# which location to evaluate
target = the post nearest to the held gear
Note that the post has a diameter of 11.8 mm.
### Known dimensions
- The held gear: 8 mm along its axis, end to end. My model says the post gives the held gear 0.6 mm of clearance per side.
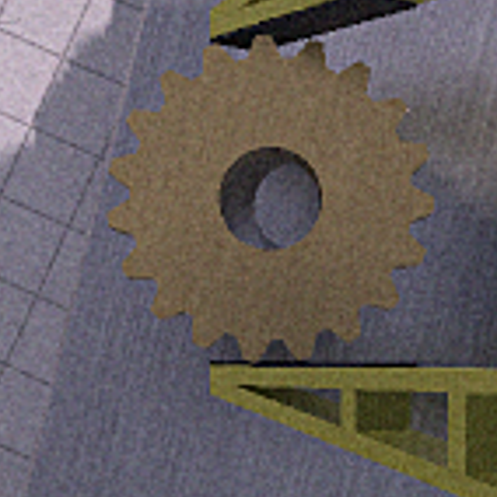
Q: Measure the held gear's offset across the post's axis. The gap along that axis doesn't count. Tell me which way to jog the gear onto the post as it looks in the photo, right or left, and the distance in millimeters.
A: Right, 4 millimeters
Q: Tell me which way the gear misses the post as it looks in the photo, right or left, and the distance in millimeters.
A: Left, 4 millimeters
